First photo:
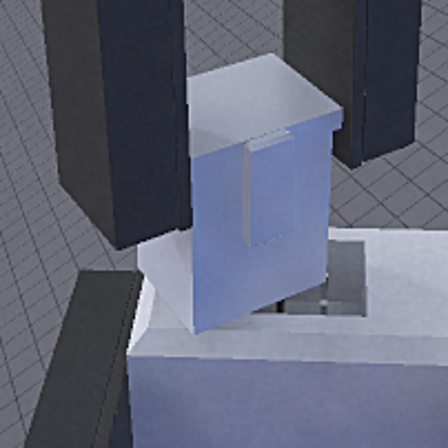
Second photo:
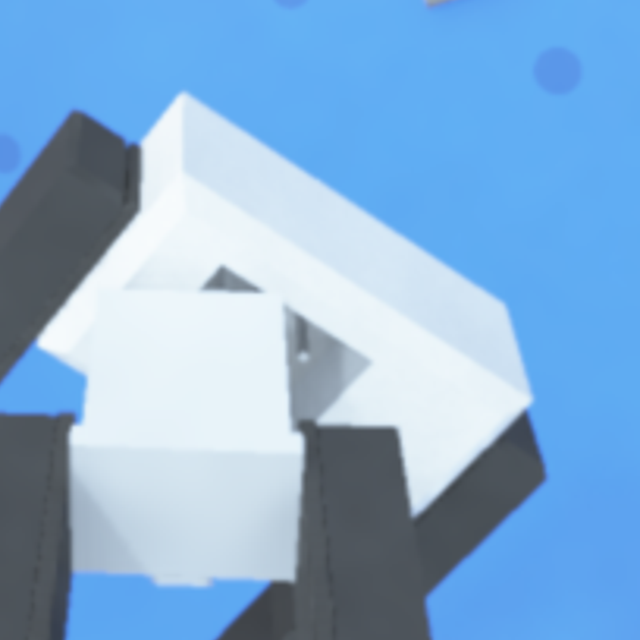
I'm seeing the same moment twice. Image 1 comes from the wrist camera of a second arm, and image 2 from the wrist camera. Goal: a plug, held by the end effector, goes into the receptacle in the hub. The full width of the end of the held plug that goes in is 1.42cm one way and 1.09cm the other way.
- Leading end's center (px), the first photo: (231, 277)
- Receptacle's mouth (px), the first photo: (287, 274)
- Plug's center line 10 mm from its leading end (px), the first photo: (231, 190)
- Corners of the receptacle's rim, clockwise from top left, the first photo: (215, 236), (364, 240), (367, 316), (204, 311)
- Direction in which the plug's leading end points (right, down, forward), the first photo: [-0.01, 0.87, 0.49]
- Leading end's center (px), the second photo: (187, 346)
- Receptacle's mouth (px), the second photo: (253, 363)
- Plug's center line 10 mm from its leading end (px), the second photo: (186, 427)
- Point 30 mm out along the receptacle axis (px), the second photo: (265, 629)
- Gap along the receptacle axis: 0.7 mm
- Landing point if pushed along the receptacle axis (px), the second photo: (188, 341)
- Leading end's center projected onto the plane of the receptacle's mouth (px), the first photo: (231, 283)
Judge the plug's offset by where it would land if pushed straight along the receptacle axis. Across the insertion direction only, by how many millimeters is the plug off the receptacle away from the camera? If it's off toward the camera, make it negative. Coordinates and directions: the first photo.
-1.2 mm
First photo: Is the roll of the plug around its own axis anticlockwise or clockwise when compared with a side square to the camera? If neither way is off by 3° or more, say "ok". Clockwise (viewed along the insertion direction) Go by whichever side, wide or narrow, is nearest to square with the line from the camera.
Anticlockwise
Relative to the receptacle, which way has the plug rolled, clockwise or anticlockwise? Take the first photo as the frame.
Anticlockwise
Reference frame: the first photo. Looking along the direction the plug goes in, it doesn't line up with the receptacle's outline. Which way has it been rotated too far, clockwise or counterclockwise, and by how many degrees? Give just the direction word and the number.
counterclockwise 35
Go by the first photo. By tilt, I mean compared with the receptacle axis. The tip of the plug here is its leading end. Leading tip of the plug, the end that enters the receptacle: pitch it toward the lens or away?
Toward the lens
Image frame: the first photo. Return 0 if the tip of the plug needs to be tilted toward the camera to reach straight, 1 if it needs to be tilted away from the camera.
0
